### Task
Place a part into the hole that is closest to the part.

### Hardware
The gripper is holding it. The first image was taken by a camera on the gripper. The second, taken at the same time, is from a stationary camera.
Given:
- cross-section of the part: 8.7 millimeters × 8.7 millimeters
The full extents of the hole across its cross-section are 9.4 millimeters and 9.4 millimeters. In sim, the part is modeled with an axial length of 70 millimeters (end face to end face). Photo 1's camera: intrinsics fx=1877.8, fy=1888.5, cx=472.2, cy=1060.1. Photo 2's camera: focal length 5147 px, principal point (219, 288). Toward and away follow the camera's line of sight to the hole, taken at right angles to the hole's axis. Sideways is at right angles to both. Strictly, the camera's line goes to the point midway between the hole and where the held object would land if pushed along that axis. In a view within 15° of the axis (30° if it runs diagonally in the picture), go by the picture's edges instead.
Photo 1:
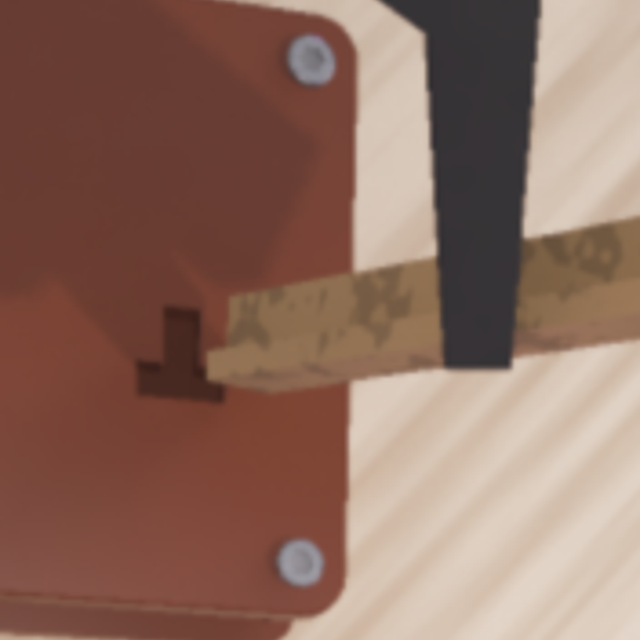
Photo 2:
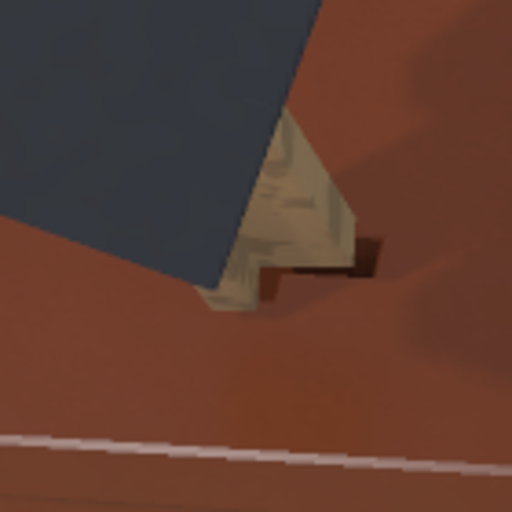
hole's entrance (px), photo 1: (181, 352)
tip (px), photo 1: (239, 343)
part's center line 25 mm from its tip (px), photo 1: (408, 314)
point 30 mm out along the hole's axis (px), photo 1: (222, 269)
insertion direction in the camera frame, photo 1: [-0.27, -0.10, 0.96]
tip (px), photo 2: (285, 242)
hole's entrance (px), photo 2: (303, 252)
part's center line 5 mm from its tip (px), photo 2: (268, 218)
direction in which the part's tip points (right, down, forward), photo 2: [0.21, 0.29, 0.93]
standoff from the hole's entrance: 0.55 cm
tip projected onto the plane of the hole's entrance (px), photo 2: (291, 308)
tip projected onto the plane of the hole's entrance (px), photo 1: (231, 356)
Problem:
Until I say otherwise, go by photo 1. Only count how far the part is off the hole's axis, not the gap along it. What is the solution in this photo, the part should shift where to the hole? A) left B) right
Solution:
A
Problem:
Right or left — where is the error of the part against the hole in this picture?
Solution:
Right
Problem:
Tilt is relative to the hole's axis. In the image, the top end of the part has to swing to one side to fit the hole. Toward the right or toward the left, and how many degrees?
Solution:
Toward the left, 29.8°
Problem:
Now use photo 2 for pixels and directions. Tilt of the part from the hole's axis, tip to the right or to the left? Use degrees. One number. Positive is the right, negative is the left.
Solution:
9.8
